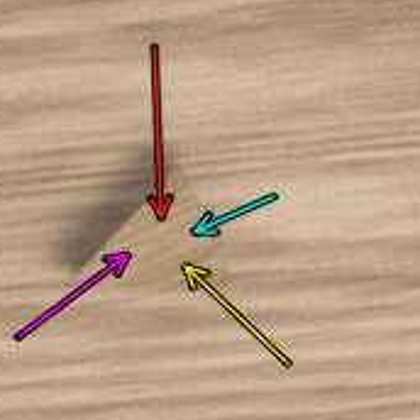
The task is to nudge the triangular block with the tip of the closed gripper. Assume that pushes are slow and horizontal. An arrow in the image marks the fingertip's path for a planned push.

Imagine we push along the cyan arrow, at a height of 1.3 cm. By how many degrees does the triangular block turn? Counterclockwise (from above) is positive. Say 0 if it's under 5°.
0
